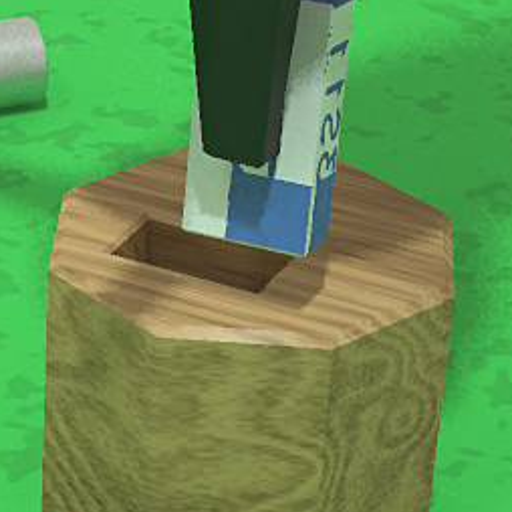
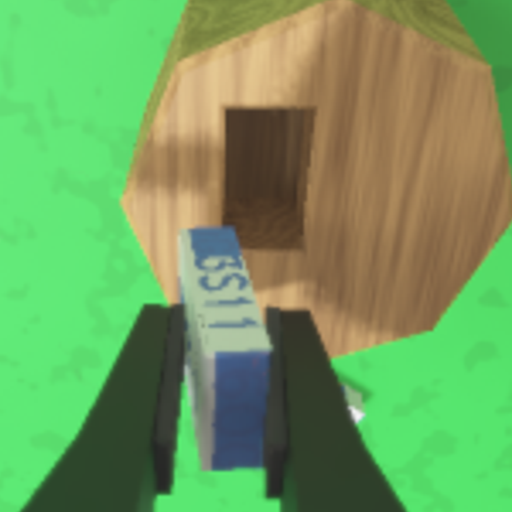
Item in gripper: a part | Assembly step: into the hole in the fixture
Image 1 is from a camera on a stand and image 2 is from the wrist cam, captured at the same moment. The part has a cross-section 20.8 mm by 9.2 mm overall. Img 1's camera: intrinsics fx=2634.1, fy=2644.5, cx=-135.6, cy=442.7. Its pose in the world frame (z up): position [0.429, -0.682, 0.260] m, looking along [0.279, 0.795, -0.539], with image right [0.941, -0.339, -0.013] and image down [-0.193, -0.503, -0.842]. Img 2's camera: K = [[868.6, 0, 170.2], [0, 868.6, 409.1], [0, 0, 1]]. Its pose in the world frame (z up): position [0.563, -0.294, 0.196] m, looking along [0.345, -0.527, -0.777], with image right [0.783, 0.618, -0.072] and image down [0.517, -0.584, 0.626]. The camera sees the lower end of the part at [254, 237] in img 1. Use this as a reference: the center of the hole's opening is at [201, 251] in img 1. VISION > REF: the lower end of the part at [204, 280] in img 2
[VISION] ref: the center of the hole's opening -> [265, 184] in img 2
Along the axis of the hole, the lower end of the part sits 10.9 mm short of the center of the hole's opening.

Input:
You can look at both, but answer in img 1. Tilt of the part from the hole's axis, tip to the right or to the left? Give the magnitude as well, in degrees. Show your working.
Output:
Tip at [254, 237]
10 mm back along its center line: [260, 176]
If it were straight, that would be at [258, 180]
The difference has a component of 1.6 px to the right
At about 6.5 px/mm, that's 1.6 / 6.5 = 0.2 mm
Its tail end leans asin(0.2 / 10) = 1° that way, so its tip points to the left
Answer: 1° left

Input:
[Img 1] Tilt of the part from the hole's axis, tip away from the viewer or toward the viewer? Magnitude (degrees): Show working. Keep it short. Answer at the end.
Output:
If it were straight, the part would be seen about 62° from end-on
It's seen about 71° from end-on
Its tail end leans 71 - 62 = 9° away from the viewer, so its tip points toward the viewer
Answer: 9° toward

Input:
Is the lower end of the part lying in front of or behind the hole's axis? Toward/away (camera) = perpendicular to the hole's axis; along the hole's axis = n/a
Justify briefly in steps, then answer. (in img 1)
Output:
Img 1: tip at [254, 237], hole at [201, 251]
Img 2: tip at [204, 280], hole at [265, 184]
Let g be the gap along the axis, d the offset away from img 1's camera, and s the offset to the right in img 1
s ≈ 8.3 mm
In img 1 it looks 2.7 mm out along the axis: 0.88 g + 0.47 d - 0.01 s = 2.7
In img 2 it looks -11.2 mm across the axis (right is positive): 0.95 d + 0.31 s = -11.2
Solving: g = 10.9 mm, d = -14.5 mm
Answer: In front
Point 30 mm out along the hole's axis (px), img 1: [211, 84]
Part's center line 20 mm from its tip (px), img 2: [218, 341]
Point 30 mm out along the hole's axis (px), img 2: [268, 270]
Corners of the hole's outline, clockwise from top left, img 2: [225, 108], [315, 110], [301, 253], [220, 251]
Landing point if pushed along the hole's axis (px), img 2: [206, 250]
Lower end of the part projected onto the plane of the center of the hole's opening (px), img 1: [249, 297]

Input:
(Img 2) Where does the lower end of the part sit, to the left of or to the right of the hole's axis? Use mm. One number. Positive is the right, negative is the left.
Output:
-10.2

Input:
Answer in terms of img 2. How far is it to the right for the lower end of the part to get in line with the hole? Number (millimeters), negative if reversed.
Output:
10.2
